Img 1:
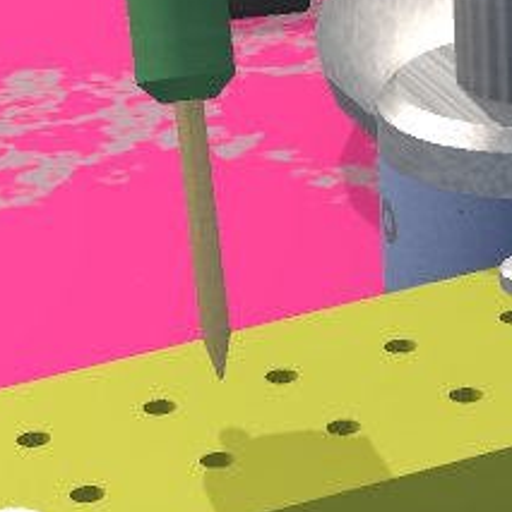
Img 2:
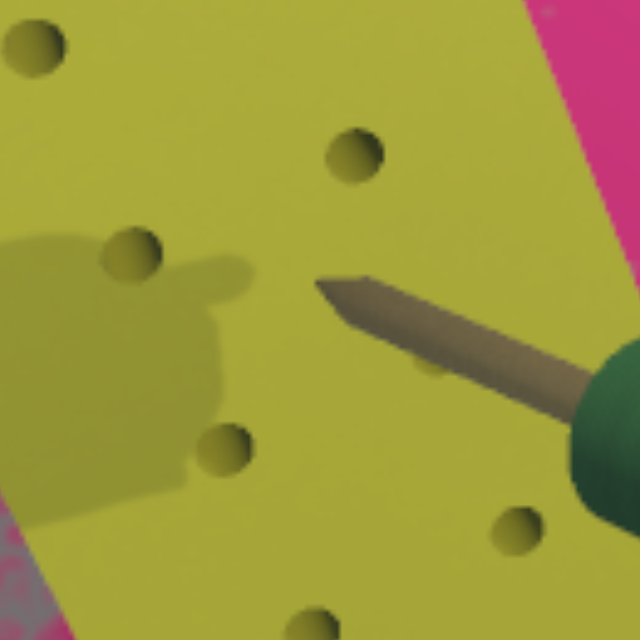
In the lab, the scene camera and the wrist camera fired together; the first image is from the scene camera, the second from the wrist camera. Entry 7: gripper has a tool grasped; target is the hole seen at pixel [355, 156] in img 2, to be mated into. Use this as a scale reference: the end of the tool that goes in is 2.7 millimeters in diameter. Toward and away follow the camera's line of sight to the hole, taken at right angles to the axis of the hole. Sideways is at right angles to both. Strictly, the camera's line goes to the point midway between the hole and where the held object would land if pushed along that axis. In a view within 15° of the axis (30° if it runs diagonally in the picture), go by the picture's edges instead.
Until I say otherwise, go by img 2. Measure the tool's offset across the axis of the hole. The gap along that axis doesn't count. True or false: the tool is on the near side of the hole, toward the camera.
False

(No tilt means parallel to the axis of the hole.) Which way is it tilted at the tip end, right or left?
left

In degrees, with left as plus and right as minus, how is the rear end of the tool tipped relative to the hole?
-22°

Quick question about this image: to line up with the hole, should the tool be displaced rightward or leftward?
It should be displaced rightward.

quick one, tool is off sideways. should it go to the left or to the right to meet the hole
to the right

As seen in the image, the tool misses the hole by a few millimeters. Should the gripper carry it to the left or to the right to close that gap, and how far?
To the right, 4.8 mm
